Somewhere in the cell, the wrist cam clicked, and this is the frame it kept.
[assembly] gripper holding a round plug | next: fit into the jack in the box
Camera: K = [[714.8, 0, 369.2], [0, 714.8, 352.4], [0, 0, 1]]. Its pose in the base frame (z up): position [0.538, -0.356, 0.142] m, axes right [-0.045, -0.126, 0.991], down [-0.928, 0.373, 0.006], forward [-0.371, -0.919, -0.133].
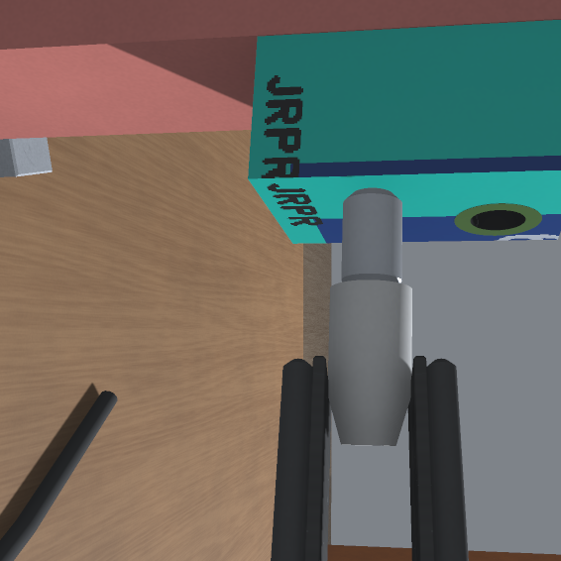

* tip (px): (372, 195)
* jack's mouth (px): (497, 220)
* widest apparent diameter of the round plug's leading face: 41 px
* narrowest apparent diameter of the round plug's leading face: 15 px
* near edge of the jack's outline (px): (500, 209)
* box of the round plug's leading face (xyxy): [352, 187, 393, 202]
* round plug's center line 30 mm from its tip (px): (369, 401)
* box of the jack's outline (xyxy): [470, 209, 525, 230]
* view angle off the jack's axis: 69°
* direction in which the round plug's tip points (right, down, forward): [0.02, -0.99, 0.14]
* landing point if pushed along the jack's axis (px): (373, 180)
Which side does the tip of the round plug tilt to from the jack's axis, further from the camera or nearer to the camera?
nearer
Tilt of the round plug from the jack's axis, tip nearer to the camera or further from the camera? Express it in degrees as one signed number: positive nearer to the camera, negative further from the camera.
3
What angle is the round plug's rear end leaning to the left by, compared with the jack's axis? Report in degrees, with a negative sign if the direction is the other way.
0
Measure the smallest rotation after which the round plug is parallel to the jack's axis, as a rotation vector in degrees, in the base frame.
[0, 0, -3]
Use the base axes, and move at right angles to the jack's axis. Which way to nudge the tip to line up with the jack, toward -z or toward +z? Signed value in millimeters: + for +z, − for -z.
18.6
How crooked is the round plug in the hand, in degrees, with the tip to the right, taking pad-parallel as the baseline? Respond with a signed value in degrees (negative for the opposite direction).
1
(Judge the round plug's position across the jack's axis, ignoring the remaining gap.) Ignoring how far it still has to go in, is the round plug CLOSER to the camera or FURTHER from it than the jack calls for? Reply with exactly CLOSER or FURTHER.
CLOSER
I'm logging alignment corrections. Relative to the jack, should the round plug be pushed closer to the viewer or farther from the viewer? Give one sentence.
It should be pushed farther from the viewer.
